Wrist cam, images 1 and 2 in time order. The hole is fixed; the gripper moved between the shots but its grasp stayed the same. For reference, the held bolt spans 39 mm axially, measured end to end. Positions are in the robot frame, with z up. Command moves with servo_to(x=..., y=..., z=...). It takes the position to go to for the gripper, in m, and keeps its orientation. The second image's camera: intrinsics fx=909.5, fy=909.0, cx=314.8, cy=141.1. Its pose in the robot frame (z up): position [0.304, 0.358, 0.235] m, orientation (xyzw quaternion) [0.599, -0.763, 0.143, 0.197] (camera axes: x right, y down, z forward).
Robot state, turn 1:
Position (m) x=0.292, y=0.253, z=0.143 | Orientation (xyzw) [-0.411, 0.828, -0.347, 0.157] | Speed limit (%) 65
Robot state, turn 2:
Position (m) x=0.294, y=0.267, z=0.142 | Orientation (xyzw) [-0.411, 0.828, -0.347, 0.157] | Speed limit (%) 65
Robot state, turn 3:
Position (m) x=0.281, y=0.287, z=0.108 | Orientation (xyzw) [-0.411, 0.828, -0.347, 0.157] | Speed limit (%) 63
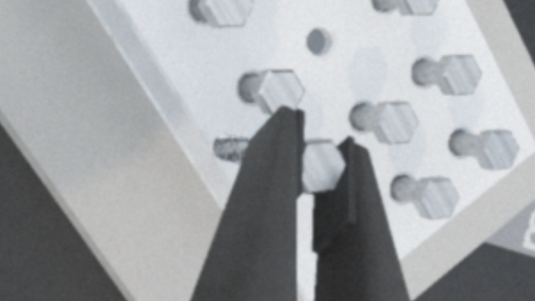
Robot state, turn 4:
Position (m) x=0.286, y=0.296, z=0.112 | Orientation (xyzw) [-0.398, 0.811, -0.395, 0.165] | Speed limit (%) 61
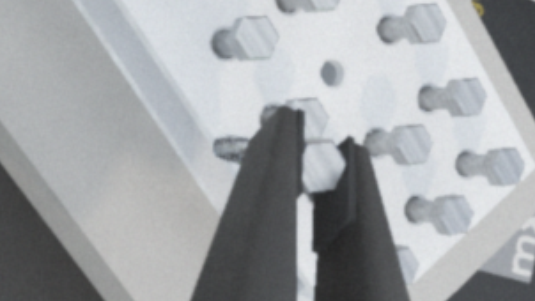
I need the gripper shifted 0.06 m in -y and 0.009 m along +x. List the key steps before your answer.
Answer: Now at x=0.286, y=0.296, z=0.112
Move by x=0.009, y=-0.060, z=0.000
x: 0.286 + 0.009 = 0.295
y: 0.296 - 0.060 = 0.236
z: 0.112 + 0.000 = 0.112
=> servo_to(x=0.295, y=0.236, z=0.112)
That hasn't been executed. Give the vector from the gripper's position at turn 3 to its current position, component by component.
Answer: x=0.005, y=0.009, z=0.004
